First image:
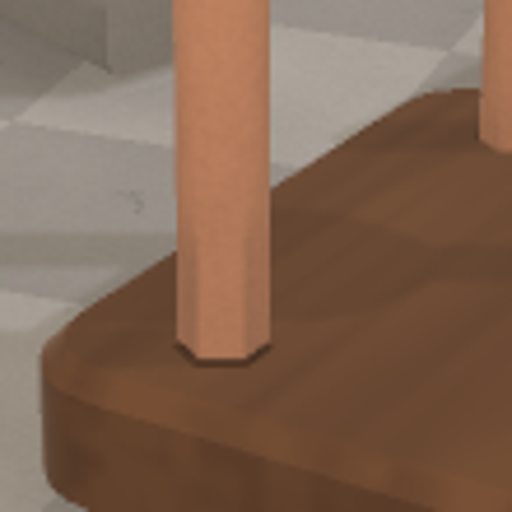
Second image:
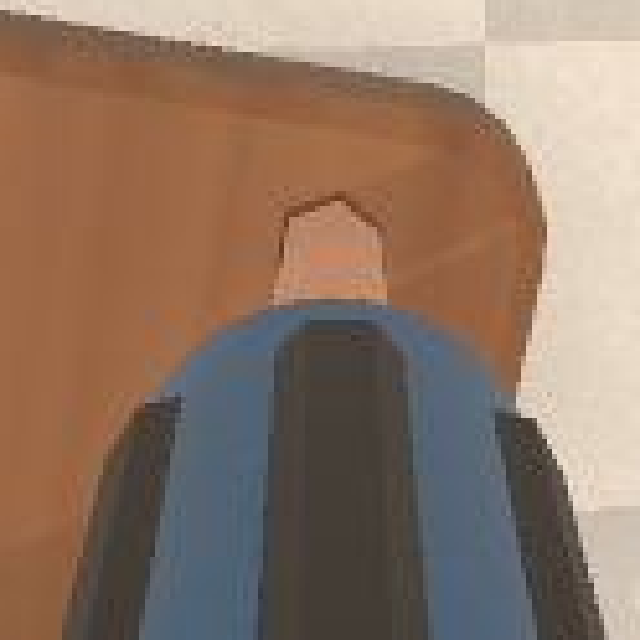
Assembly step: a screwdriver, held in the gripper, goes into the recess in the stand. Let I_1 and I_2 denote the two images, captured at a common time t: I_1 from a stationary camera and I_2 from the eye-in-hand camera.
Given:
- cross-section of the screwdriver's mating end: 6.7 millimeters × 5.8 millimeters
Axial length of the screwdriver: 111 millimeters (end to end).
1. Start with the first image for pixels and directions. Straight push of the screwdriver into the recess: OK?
Yes. It's lined up and straight, so push it straight in.
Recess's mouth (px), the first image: (222, 347)
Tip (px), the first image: (223, 344)
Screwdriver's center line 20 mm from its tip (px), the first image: (222, 91)
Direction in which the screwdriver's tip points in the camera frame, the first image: [-0.05, 0.90, 0.44]
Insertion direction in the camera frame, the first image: [-0.05, 0.90, 0.44]
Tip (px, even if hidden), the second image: (330, 249)
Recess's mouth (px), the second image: (330, 247)
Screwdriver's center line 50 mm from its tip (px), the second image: (331, 534)
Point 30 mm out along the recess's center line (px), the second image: (331, 394)
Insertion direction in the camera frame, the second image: [0.00, -0.36, 0.93]
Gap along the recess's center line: 0 mm
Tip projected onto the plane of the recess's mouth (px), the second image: (330, 249)
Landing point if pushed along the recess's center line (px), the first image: (223, 346)
